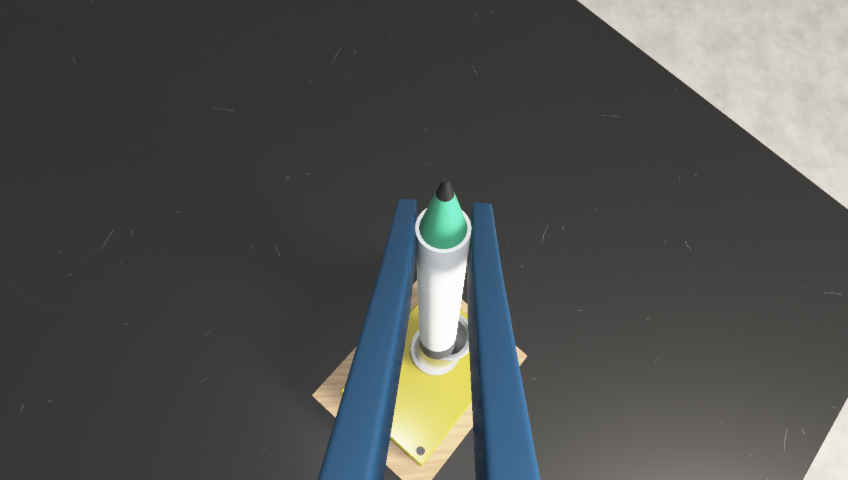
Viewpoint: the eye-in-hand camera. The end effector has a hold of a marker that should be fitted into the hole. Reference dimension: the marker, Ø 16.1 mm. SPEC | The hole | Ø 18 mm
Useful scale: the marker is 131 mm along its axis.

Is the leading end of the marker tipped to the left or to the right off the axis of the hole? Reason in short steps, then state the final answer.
Leading end at [437, 342]
50 mm back along its center line: [439, 301]
If it were straight, that would be at [456, 321]
The difference has a component of 16.1 px to the left
At about 2.66 px/mm, that's 16.1 / 2.66 = 6.1 mm
Its back end leans asin(6.1 / 50) = 7° that way, so its leading end points to the right
So: Right
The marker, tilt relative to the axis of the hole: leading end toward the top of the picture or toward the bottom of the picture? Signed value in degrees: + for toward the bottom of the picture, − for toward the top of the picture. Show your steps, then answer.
Leading end at [437, 342]
50 mm back along its center line: [439, 301]
If it were straight, that would be at [456, 321]
The difference has a component of 20.0 px toward the top of the picture
At about 2.65 px/mm, that's 20.0 / 2.65 = 7.5 mm
Its back end leans asin(7.5 / 50) = 9° that way, so its leading end points toward the bottom of the picture
So: +9
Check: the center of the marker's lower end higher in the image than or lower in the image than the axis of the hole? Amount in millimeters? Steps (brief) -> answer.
Leading end at [437, 342], hole at [448, 335]
Gap along the axis ≈ 8.6 mm
Pushed straight in, it lands at [434, 345]
Its miss has a component of 10.5 px toward the bottom of the picture
Scale that way ≈ 2.14 px/mm
Offset = 10.5 / 2.14 = 4.9 mm
So: Lower, 4.9 mm
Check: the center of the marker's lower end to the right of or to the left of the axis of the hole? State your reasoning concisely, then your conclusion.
Leading end at [437, 342], hole at [448, 335]
Gap along the axis ≈ 8.6 mm
Pushed straight in, it lands at [434, 345]
Its miss has a component of 14.4 px to the left
Scale that way ≈ 2.11 px/mm
Offset = 14.4 / 2.11 = 6.8 mm
So: Left
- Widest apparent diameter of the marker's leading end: 31 px
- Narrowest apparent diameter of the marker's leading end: 30 px
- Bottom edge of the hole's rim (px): [449, 354]
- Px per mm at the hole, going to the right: 2.1
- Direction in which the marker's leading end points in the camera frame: [0.00, 0.47, 0.88]
